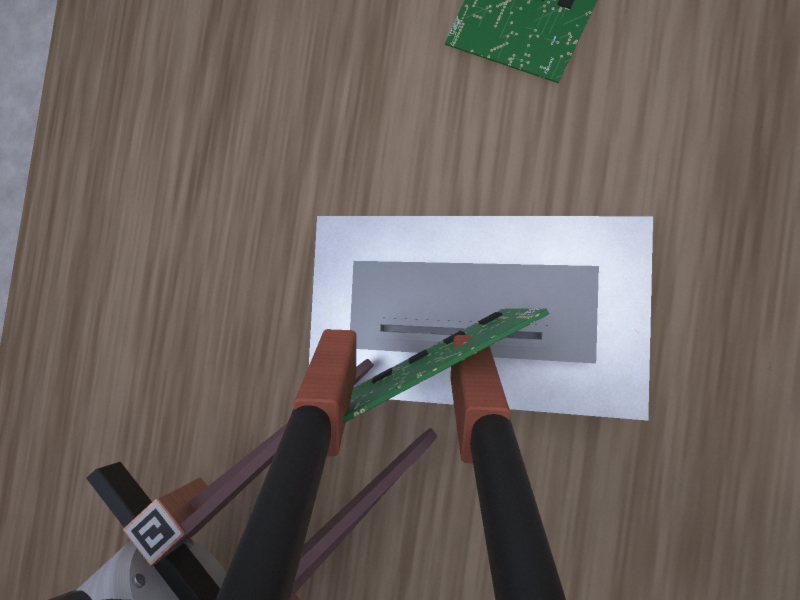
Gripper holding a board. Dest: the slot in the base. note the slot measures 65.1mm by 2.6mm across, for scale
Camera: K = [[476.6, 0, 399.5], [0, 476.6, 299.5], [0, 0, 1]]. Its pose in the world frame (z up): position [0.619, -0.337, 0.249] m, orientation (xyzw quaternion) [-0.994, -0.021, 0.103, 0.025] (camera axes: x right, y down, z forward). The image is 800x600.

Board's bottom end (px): [428, 350]
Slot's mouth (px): [458, 331]
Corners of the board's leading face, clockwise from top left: [355, 386], [499, 310], [501, 313], [357, 390]
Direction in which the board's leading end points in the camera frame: [0.01, 0.02, 1.00]
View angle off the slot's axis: 4.8°
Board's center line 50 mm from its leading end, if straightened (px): [401, 359]
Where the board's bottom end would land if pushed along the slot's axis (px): [433, 348]

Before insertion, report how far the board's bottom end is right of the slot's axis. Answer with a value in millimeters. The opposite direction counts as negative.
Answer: -10

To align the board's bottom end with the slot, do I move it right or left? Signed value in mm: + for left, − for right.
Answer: -10

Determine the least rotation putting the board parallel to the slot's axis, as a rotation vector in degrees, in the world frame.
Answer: [-2, -11, 0]

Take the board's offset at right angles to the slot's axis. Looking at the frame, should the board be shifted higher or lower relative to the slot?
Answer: Higher

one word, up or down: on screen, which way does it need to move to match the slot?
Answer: up

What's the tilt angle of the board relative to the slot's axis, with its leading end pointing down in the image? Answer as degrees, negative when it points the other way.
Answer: -2.0

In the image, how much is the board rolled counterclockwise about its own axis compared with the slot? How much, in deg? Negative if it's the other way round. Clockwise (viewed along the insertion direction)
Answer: 30.6

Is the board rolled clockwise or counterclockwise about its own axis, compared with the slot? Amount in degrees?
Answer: Counterclockwise, 30.6°

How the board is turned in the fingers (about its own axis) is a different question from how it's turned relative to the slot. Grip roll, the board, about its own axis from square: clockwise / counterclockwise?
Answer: Counterclockwise

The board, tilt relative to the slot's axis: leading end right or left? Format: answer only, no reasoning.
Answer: Left

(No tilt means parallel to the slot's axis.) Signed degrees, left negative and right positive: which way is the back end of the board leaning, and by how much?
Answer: +10.9°
